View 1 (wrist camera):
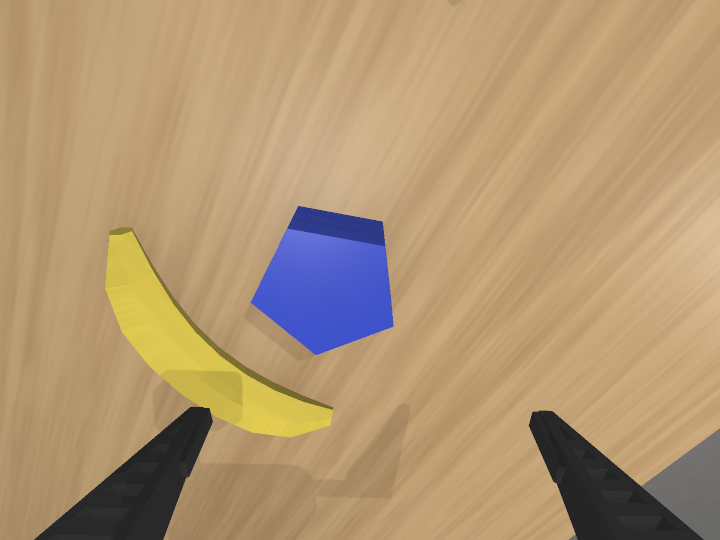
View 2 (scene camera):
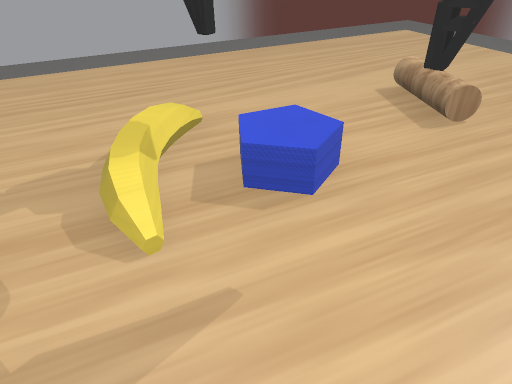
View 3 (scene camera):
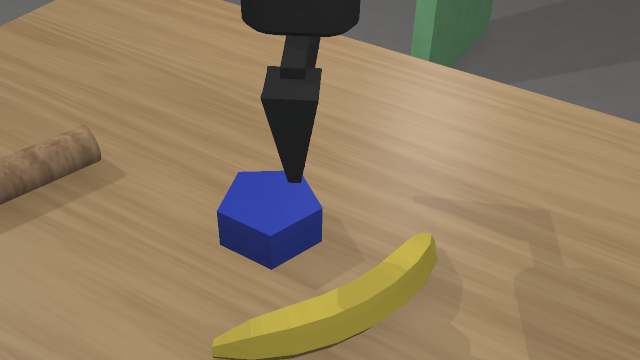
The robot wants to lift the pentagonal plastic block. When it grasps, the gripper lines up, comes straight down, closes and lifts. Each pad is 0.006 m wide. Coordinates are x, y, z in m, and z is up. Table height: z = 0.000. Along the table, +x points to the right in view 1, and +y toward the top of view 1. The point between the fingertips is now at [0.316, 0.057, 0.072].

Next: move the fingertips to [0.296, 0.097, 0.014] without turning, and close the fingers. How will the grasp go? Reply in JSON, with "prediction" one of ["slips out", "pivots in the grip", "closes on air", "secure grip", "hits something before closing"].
{"prediction": "secure grip"}
